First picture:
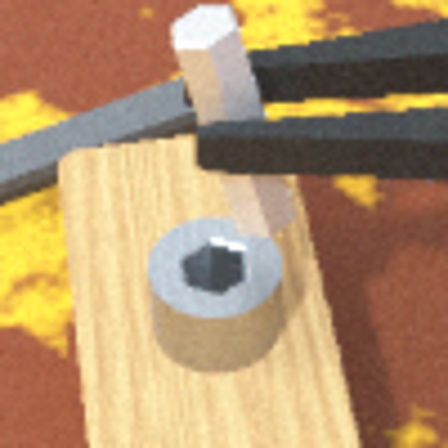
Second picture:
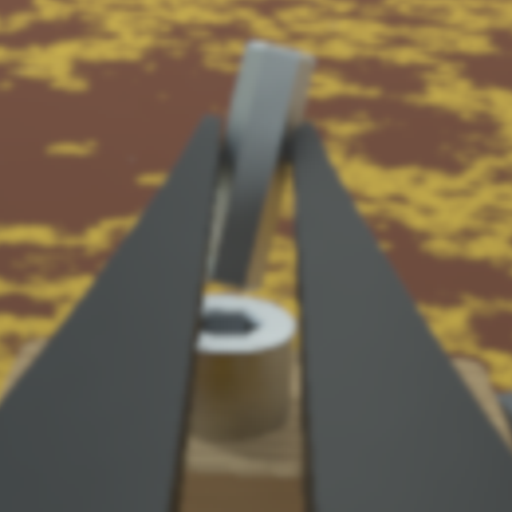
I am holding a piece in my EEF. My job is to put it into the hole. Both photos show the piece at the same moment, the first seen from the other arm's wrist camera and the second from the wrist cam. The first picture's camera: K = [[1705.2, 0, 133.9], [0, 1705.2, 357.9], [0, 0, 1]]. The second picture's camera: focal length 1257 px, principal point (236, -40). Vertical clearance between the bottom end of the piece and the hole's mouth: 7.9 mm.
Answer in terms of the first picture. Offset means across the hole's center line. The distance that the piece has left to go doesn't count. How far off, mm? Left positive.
-6.9 mm

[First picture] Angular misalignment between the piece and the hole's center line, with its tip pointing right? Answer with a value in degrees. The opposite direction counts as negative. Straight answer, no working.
14

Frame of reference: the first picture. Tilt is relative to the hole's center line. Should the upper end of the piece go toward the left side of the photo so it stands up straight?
No

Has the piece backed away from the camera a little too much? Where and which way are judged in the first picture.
Yes

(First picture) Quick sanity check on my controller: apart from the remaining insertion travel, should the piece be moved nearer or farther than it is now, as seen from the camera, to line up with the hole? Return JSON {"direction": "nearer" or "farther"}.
{"direction": "nearer"}

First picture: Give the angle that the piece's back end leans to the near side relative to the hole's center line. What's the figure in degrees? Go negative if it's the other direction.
-10
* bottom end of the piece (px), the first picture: (266, 219)
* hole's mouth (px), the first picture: (214, 265)
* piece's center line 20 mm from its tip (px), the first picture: (225, 94)
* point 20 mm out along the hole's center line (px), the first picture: (210, 159)
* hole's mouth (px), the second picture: (226, 322)
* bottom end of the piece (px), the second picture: (226, 284)
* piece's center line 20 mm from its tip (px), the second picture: (263, 128)
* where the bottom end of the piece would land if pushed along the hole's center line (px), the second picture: (224, 344)
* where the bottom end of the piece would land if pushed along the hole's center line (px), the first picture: (266, 259)

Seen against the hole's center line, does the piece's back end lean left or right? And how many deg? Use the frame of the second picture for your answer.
right, 11°

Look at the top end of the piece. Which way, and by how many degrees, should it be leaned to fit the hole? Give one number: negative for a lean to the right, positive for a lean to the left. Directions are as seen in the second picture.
+11°
